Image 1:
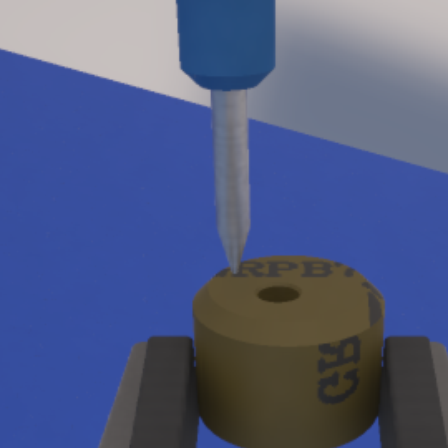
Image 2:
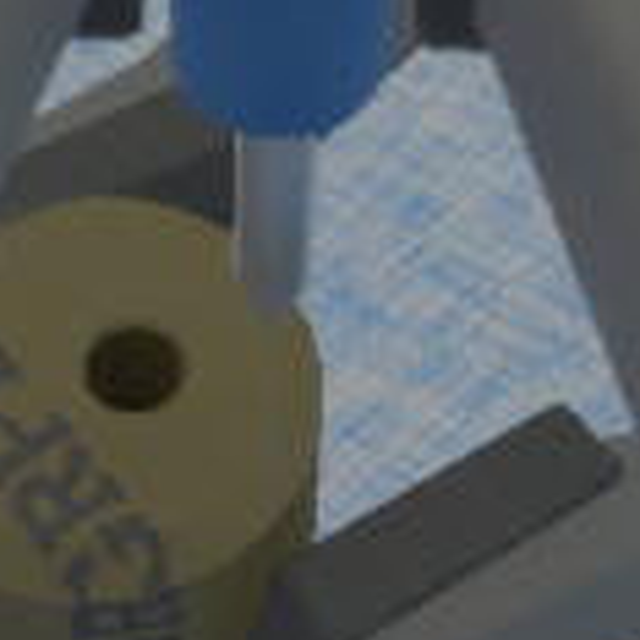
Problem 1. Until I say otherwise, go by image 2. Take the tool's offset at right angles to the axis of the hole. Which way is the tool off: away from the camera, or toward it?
toward

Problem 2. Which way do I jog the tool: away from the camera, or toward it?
away

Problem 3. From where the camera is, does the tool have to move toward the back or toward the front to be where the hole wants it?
back

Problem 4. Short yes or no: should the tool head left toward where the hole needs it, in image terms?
Yes

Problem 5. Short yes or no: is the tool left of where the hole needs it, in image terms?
No

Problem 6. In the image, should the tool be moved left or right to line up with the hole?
Left
